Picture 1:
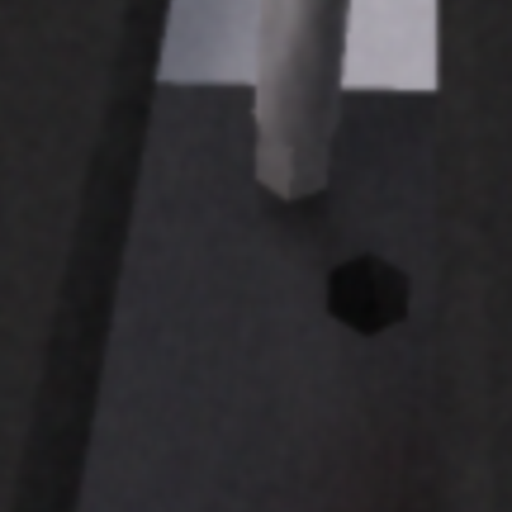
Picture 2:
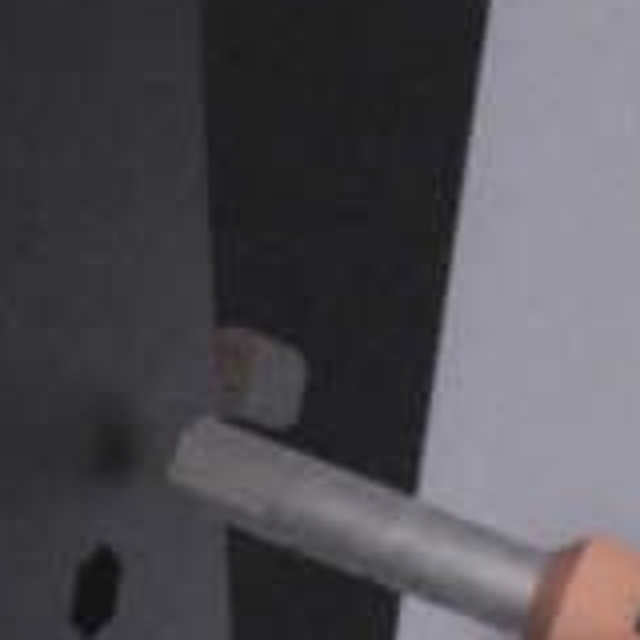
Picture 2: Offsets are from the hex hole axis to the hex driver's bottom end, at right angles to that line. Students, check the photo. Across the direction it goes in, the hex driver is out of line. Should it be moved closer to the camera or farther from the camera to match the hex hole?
Closer

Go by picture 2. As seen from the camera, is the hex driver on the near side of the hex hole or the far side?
far

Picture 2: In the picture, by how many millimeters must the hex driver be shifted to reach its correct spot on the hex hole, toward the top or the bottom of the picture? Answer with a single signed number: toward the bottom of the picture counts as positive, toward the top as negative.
+14.2 mm

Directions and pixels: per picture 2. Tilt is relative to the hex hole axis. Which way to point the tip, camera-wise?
Away from the camera.

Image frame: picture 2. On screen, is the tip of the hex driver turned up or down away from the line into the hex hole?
up

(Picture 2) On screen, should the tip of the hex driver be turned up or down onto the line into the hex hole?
down

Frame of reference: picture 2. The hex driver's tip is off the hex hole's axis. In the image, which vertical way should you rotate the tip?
Down
